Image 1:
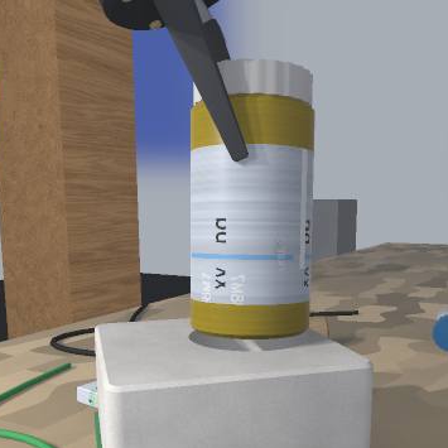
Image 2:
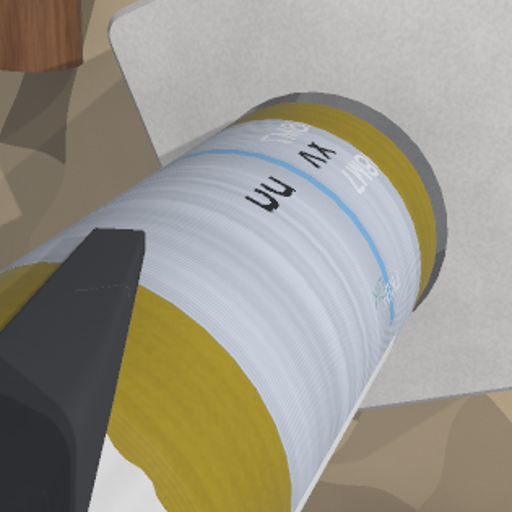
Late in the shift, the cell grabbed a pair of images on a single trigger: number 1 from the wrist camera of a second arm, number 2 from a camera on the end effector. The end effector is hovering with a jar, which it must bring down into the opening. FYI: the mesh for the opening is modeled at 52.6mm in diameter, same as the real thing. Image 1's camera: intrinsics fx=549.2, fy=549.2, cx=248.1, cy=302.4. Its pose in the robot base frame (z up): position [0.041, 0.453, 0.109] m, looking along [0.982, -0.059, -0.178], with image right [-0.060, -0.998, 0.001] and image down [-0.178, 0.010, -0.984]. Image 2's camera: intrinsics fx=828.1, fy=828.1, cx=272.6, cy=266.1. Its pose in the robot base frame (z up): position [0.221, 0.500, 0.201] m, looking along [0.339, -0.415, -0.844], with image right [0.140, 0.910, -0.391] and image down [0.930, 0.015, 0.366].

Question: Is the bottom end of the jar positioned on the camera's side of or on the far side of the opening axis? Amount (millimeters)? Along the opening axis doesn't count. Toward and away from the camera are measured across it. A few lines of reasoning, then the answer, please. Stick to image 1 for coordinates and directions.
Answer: Image 1: leading end at (250, 329), opening at (250, 335)
Image 2: leading end at (313, 224), opening at (317, 222)
Let g be the gap along the axis, d the offset away from image 1's camera, and s the offset to the right in image 1
s ≈ 0.0 mm
In image 1 it looks 2.5 mm out along the axis: 0.97 g + 0.24 d = 2.5
In image 2 it looks -0.3 mm across the axis (down is positive): 0.74 d - 0.68 s = -0.3
Solving: g = 2.7 mm, d = -0.4 mm
=> camera's side, 0.4 mm
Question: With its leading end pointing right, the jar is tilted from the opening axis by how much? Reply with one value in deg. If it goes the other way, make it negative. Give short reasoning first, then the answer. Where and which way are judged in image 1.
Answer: Leading end at (250, 329)
50 mm back along its center line: (251, 211)
If it were straight, that would be at (250, 211)
The difference has a component of 1.3 px right
At about 2.41 px/mm, that's 1.3 / 2.41 = 0.5 mm
Its back end leans asin(0.5 / 50) = 1° that way, so its leading end points left
=> -1
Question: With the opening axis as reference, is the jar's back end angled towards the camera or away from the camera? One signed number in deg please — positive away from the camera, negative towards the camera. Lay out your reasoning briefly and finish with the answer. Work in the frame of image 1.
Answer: If it were straight, the jar would be seen about 77° from end-on
It's seen about 80° from end-on
Its back end leans 80 - 77 = 3° away from the camera, so its leading end points towards the camera
=> 3
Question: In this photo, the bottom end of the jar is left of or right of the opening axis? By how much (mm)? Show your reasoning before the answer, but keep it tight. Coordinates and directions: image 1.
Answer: Leading end at (250, 329), opening at (250, 335)
Gap along the axis ≈ 2.7 mm
Pushed straight in, it lands at (250, 335)
Its miss has a component of 0.0 px right
Scale that way ≈ 2.32 px/mm
Offset = 0.0 / 2.32 = 0.0 mm
=> 0.0 mm
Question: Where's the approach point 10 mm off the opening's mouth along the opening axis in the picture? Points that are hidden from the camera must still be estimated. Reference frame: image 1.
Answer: (250, 312)
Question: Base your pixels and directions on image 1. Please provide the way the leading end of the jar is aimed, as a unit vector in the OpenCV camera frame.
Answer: [-0.01, 0.99, 0.12]
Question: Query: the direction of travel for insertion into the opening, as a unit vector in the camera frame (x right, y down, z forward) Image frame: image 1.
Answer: [0.00, 0.98, 0.18]
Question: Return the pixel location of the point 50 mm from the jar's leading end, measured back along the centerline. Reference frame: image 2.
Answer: (194, 350)
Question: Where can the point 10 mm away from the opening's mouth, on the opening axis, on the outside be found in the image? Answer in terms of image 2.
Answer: (299, 239)
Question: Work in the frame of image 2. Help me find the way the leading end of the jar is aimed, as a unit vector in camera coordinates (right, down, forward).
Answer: [0.40, -0.42, 0.82]
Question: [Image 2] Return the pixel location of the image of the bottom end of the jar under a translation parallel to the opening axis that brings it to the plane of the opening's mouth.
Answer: (317, 220)
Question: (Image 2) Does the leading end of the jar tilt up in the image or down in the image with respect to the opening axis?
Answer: up
